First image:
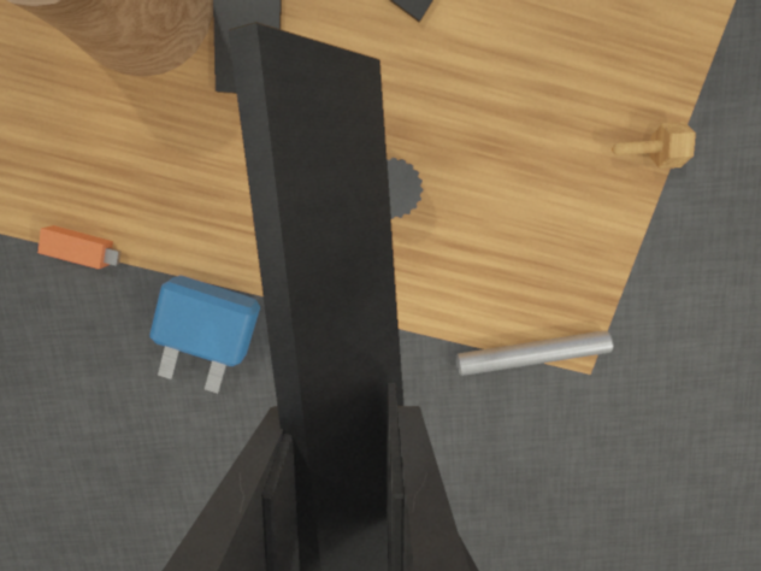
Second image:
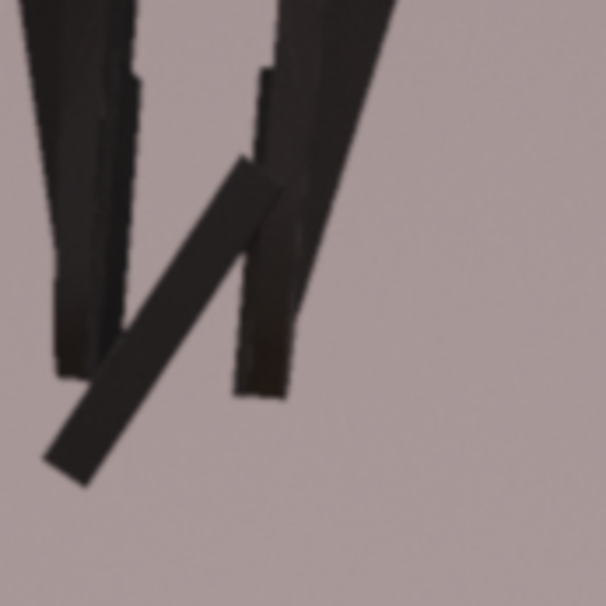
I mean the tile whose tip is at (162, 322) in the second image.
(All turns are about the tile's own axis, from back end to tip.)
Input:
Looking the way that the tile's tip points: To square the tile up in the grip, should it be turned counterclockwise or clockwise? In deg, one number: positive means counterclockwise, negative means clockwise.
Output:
-29.0

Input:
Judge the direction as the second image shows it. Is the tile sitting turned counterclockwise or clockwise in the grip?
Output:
clockwise

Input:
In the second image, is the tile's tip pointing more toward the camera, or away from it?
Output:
toward

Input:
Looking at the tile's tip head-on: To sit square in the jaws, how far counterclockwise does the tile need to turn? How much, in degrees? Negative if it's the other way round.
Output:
29.0
